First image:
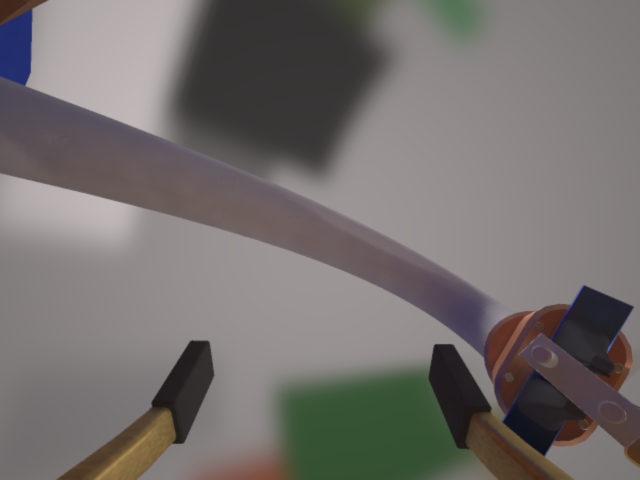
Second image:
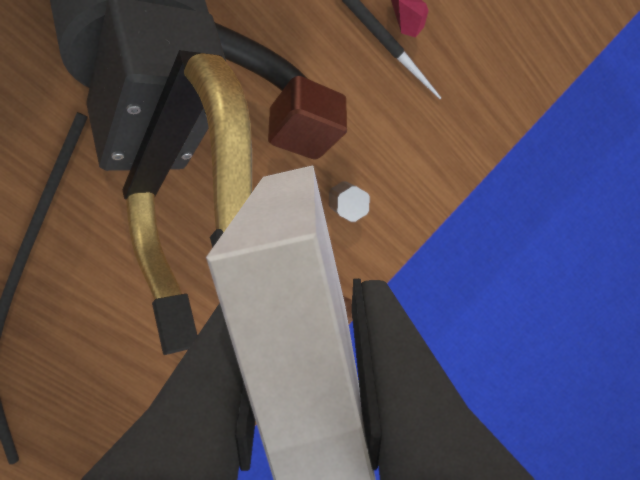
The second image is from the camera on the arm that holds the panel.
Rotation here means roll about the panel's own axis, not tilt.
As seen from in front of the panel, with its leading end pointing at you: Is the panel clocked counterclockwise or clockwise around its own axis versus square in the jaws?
Clockwise

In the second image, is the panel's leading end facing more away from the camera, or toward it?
Away
